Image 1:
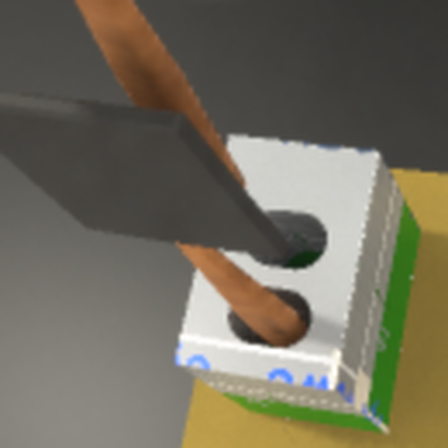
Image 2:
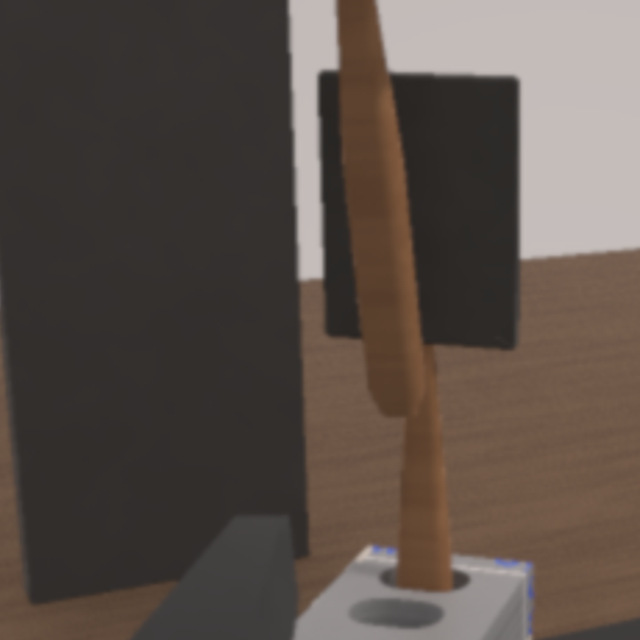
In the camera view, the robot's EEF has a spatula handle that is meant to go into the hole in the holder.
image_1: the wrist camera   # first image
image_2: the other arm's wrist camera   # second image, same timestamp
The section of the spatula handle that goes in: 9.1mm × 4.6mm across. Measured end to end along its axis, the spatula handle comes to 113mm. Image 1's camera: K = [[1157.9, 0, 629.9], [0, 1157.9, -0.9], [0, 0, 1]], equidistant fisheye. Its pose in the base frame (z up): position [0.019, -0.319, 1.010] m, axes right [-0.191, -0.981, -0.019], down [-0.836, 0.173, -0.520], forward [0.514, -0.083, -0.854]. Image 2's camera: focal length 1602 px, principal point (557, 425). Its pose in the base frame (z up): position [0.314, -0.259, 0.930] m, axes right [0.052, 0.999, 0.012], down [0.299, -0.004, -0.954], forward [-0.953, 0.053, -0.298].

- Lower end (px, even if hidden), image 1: (223, 190)
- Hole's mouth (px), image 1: (285, 239)
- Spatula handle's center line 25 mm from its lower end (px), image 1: (175, 117)
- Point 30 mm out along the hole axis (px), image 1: (228, 169)
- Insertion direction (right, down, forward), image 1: [0.02, 0.52, 0.85]
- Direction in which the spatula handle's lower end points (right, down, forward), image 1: [-0.07, 0.51, 0.86]
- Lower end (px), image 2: (399, 414)
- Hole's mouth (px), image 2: (396, 612)
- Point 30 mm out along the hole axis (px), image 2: (392, 422)
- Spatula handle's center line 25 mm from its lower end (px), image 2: (381, 246)
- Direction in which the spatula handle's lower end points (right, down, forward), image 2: [0.07, 0.96, 0.28]
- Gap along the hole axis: 3.0 cm
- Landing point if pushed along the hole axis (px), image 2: (402, 603)
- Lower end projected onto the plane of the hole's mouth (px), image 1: (282, 258)
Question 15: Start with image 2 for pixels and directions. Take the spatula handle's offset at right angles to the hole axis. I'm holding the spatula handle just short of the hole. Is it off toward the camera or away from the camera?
It's off away from the camera.
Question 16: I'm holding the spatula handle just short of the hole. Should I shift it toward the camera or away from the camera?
I should shift it toward the camera.
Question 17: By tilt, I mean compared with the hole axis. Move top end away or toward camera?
toward
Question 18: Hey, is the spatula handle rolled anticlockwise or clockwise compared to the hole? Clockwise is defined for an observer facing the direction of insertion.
Clockwise
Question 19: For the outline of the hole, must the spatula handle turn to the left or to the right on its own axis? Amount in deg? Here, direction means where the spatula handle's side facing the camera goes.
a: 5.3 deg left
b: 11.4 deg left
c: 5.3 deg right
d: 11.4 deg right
d
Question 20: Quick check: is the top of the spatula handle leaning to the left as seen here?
Yes.
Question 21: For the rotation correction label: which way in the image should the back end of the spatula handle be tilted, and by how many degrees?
Right, 4.8°
